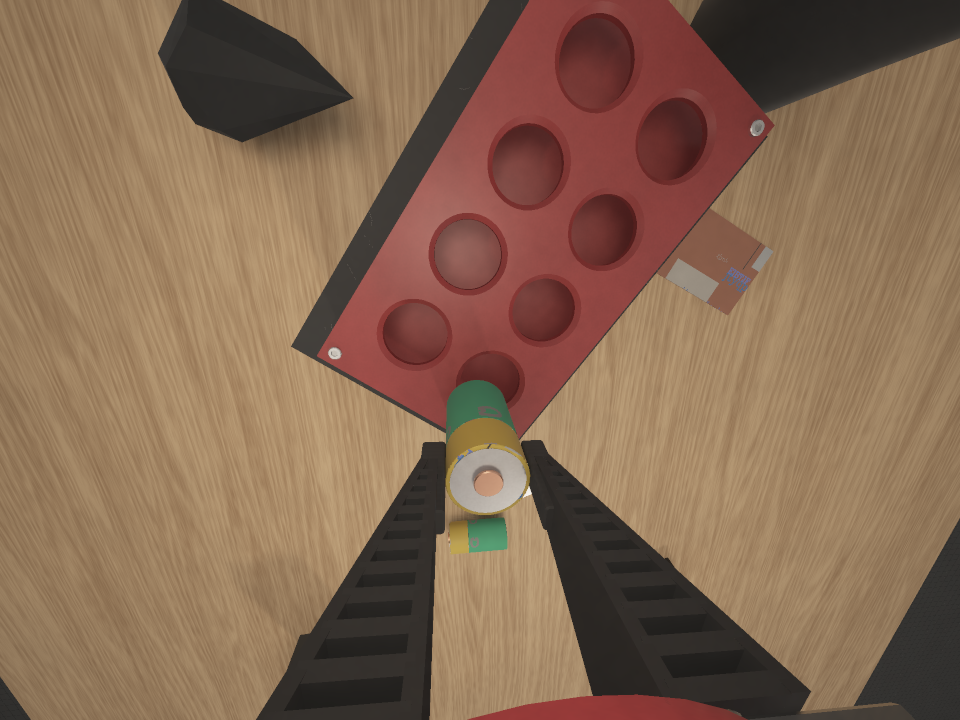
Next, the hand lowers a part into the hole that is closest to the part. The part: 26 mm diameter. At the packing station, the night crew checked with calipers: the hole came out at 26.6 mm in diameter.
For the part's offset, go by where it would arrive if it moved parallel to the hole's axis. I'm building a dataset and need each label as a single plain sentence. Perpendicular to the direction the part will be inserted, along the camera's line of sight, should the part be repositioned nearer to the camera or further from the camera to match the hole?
It should be repositioned nearer to the camera.
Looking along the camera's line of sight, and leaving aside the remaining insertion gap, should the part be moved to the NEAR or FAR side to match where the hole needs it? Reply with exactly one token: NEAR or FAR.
NEAR
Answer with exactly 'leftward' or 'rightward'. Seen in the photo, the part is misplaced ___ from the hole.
leftward
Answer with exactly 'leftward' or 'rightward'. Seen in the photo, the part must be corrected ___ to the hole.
rightward
